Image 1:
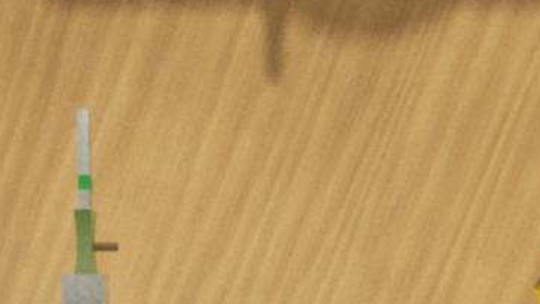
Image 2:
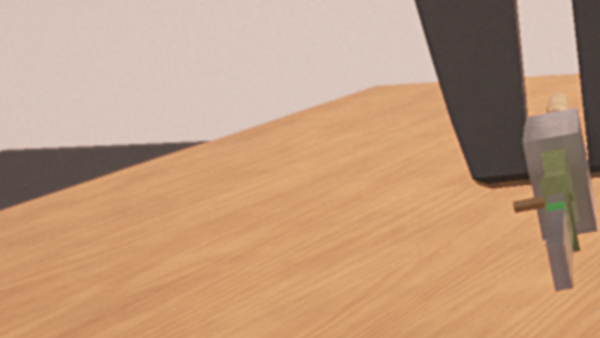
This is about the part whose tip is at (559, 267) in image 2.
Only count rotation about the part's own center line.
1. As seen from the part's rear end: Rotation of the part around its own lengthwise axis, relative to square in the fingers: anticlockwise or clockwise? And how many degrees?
Clockwise, 4.4°
